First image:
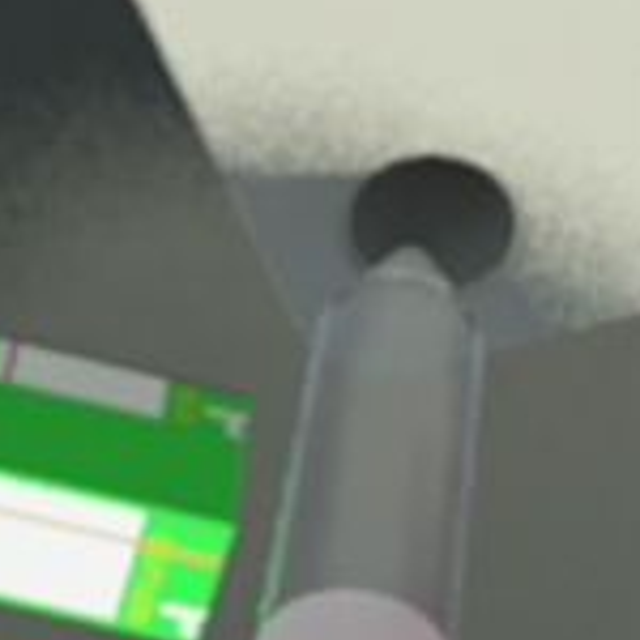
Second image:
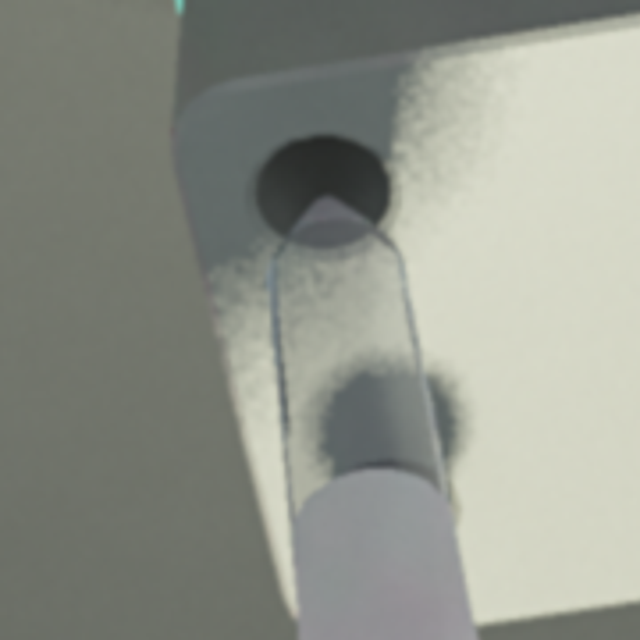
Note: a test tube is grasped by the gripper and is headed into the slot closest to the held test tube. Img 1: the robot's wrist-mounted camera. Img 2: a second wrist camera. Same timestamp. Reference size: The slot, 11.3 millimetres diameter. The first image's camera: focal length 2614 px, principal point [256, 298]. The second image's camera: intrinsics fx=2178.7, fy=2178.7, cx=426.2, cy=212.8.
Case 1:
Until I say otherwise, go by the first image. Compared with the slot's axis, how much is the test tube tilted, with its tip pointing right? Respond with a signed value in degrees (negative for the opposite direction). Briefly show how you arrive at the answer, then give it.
Tip at [410, 264]
30 mm back along its center line: [369, 551]
If it were straight, that would be at [395, 572]
The difference has a component of 26.6 px left
At about 17.61 px/mm, that's 26.6 / 17.61 = 1.5 mm
Its tail end leans asin(1.5 / 30) = 3° that way, so its tip points right
Answer: 3
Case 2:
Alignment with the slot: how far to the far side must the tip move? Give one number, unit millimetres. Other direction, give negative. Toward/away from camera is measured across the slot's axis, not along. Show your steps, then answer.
The first image: tip at [410, 264], slot at [432, 230]
The second image: tip at [327, 211], slot at [323, 198]
Let g be the gap along the axis, d the offset away from the first image's camera, and s the offset to the right in the first image
s ≈ -1.3 mm
In the first image it looks 2.3 mm out along the axis: 0.57 g + 0.82 d + 0.01 s = 2.3
In the second image it looks 1.1 mm out along the axis: 0.55 g - 0.19 d + 0.81 s = 1.1
Solving: g = 3.9 mm, d = 0.1 mm
Answer: -0.1
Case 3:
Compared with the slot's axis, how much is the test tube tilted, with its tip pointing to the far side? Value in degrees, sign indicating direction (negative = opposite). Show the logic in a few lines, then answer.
If it were straight, the test tube would be seen about 36° from end-on
It's seen about 33° from end-on
Its tail end leans 36 - 33 = 3° to the near side, so its tip points to the far side
Answer: 3
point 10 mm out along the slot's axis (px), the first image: [428, 319]
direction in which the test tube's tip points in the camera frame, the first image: [0.13, -0.55, 0.82]
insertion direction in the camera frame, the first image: [0.08, -0.60, 0.80]
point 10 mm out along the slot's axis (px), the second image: [326, 269]
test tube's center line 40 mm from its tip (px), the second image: [373, 536]
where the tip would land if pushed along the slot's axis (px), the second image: [326, 184]
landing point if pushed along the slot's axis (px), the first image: [412, 230]
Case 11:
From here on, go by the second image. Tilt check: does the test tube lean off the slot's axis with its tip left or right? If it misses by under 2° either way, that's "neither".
left
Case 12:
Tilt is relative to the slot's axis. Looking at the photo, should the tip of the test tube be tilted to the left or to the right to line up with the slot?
To the right.
